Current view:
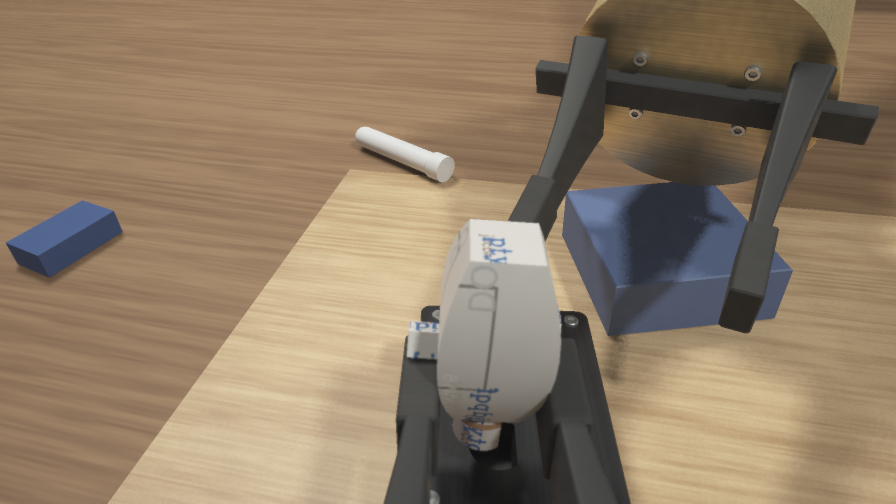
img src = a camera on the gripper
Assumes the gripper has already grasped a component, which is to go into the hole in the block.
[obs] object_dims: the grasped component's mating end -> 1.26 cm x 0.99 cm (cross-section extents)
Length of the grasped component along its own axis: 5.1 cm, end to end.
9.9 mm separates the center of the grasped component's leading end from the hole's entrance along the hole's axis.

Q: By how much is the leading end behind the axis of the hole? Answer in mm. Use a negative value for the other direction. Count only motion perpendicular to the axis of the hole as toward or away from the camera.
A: -4.1

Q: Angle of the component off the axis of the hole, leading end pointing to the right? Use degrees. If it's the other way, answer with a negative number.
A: -1.2

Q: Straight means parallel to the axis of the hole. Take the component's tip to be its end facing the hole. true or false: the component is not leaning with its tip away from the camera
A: true

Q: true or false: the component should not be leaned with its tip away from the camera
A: false

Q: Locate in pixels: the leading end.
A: (480, 428)

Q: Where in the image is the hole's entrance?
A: (497, 443)

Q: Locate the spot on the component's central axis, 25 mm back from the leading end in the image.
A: (491, 346)

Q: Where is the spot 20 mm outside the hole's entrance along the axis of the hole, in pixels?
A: (505, 388)

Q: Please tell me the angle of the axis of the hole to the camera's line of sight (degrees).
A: 36.2

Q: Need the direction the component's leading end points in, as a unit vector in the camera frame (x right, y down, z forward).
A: [-0.06, 0.83, 0.55]

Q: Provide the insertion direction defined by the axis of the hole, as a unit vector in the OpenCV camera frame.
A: [-0.04, 0.80, 0.60]

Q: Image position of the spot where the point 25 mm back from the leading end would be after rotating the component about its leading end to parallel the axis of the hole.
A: (488, 351)

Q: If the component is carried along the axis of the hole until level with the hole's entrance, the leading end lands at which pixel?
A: (477, 455)

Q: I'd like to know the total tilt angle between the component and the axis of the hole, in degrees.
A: 3.5
